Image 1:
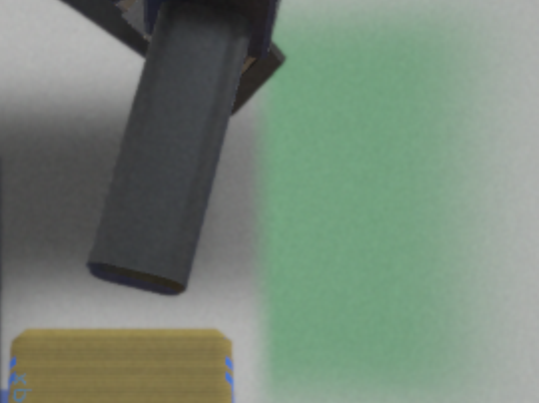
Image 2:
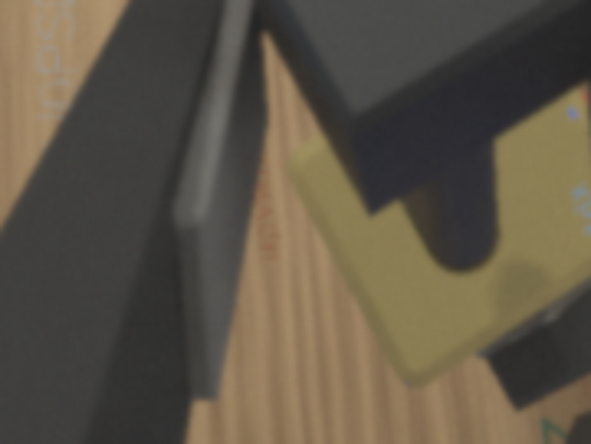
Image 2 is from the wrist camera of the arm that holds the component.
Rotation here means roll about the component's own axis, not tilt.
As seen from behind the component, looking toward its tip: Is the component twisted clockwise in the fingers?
no
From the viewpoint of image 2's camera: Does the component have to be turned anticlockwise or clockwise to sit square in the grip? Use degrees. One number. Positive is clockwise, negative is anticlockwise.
30.9
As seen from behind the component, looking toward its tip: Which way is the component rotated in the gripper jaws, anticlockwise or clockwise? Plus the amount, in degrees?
anticlockwise, 30.9°
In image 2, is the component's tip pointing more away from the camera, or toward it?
away
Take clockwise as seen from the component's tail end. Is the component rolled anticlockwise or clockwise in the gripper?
anticlockwise
